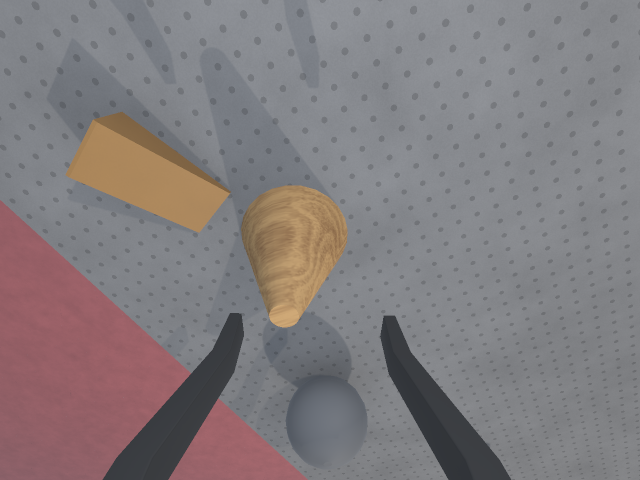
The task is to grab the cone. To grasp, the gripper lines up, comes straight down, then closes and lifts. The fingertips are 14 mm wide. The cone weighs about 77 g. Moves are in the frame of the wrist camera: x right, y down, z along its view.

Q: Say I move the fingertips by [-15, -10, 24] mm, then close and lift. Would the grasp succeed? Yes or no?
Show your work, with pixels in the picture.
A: Open fingertips: [226, 294] and [346, 296]
Their height above the table: 54 mm
Way in: clear.
The fingers overlap it by 24 mm from their tips.
Width at the pads: 31 mm
Once gripped, the pads press on it about 20° from head-on.
Weight: about 77 g
Center of mass: [292, 254], 7 mm horizontally from the middle of where it's gripped
The pads can hold that.
Answer: Yes
